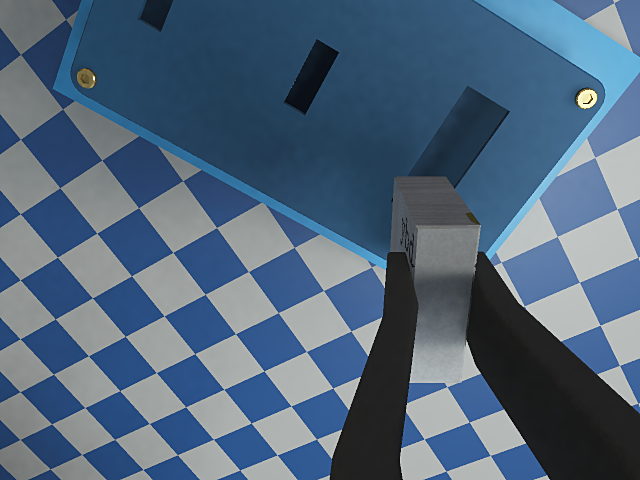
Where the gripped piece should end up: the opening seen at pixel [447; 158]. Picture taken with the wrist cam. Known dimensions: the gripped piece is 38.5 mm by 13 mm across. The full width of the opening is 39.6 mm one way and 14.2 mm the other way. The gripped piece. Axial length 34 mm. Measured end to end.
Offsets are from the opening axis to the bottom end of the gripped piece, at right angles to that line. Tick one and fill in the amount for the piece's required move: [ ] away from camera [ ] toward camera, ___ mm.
Toward camera, 13.2 mm

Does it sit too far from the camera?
Yes.

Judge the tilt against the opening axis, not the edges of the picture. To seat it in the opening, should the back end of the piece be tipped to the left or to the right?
left

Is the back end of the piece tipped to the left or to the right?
right

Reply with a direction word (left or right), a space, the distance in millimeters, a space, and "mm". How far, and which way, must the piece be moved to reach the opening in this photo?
right 15.1 mm

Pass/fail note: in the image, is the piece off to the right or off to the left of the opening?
Off to the left

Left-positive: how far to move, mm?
-15.1 mm

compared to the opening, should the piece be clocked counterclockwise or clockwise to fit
clockwise
